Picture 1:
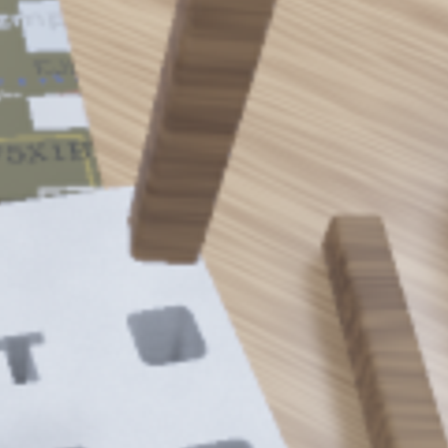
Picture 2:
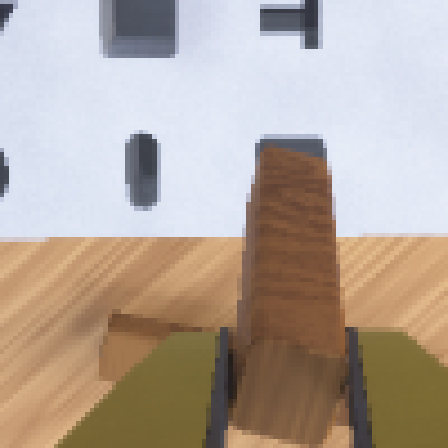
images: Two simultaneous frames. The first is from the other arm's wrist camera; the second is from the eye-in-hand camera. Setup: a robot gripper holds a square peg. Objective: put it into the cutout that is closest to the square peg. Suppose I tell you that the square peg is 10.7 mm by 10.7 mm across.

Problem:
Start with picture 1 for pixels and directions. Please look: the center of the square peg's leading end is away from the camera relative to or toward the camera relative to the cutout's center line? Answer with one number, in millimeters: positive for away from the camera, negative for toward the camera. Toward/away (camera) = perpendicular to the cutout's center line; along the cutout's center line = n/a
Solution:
-2.5

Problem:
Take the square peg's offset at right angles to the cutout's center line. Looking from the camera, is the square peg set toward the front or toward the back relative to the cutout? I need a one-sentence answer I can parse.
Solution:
It is set toward the front.

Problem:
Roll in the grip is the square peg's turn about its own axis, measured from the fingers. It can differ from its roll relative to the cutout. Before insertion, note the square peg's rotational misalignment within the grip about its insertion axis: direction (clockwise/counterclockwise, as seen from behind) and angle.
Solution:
Clockwise, 15°

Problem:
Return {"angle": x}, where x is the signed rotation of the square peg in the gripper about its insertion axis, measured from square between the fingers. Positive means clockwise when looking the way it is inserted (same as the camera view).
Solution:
{"angle": 15}

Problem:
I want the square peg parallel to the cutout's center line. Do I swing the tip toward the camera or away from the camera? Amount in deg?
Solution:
away, 1°

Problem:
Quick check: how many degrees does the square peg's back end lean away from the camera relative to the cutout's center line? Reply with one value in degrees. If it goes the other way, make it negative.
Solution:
1

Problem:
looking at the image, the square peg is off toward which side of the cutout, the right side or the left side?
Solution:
the left side

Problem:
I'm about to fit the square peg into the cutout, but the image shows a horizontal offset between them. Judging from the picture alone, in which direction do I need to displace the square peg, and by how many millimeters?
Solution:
Right, 4.0 mm.

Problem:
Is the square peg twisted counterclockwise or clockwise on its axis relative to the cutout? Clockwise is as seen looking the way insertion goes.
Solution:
clockwise

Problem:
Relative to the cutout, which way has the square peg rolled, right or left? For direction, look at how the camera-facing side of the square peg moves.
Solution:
left

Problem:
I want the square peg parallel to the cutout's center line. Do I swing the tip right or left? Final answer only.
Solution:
right

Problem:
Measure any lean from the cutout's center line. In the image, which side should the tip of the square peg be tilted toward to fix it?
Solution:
Right
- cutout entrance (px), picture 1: (166, 335)
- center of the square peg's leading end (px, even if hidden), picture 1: (162, 239)
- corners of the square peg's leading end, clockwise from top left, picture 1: (129, 213), (192, 218), (196, 266), (131, 261)
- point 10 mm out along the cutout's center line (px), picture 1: (175, 297)
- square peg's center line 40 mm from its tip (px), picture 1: (217, 30)
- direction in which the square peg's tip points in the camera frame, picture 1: [-0.09, 0.64, 0.76]
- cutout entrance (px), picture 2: (290, 170)
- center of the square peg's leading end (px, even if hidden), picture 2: (288, 184)
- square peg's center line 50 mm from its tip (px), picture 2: (288, 318)
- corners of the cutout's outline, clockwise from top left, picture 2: (254, 136), (326, 135), (326, 204), (255, 204)
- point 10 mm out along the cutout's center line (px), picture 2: (290, 186)
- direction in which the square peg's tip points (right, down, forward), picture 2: [-0.01, -0.27, 0.96]
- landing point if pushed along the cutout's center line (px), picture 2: (288, 143)
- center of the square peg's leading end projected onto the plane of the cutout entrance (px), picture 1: (141, 341)

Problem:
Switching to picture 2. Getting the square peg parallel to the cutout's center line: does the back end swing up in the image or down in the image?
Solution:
up

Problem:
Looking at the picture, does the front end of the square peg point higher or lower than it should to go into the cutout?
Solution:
higher

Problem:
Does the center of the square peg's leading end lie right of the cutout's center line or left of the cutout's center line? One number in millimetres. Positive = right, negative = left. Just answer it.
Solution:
-0.4
